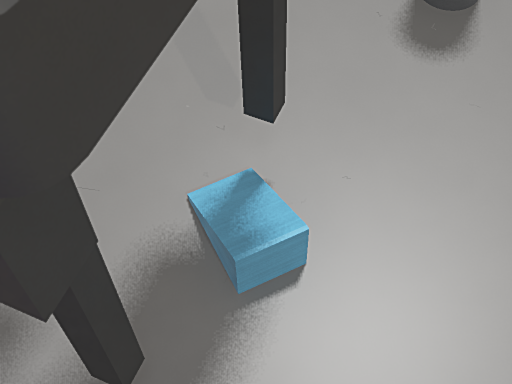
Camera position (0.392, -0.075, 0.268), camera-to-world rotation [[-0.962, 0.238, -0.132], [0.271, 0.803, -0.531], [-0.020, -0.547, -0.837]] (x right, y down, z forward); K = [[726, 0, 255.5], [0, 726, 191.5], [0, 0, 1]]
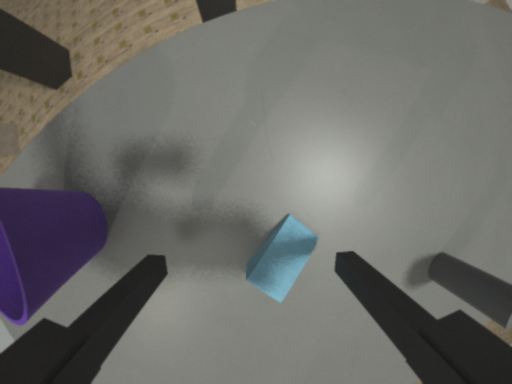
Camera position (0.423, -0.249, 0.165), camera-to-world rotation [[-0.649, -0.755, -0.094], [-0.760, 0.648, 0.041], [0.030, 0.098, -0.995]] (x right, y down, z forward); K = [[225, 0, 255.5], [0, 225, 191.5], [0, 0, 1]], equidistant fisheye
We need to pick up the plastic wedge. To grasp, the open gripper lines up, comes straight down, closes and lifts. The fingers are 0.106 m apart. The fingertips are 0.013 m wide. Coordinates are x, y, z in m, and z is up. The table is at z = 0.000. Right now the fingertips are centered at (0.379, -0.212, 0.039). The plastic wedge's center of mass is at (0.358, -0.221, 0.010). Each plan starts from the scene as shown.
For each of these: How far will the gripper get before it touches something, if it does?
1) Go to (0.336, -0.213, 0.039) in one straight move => All the way
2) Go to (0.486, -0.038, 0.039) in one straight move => About 0.052 m
